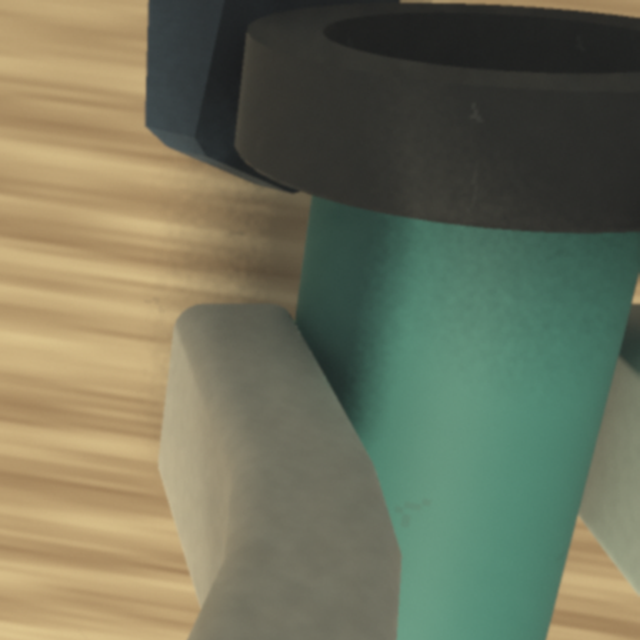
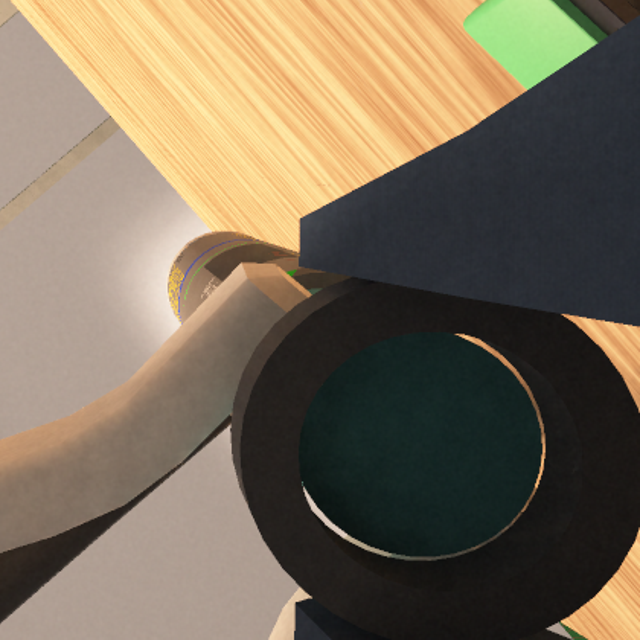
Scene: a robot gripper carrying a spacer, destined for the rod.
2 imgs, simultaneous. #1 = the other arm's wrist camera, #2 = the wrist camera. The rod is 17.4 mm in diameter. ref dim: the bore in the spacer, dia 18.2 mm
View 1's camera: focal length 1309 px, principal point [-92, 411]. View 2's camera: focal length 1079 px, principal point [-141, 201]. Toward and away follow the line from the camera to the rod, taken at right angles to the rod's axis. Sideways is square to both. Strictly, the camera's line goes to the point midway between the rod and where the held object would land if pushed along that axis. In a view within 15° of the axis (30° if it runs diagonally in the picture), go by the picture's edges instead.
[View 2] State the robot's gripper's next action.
It's lined up and straight, so slide it straight on.
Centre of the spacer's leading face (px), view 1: [478, 161]
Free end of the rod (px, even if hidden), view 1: [482, 164]
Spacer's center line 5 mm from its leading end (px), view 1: [496, 68]
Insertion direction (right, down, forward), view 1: [0.00, 0.90, 0.43]
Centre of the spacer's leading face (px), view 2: [411, 440]
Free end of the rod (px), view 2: [414, 442]
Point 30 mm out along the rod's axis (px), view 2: [584, 581]
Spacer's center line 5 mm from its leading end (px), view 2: [430, 456]
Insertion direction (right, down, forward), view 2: [0.22, -0.01, 0.97]
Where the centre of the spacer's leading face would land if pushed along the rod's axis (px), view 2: [410, 440]
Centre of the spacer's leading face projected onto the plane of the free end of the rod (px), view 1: [478, 164]
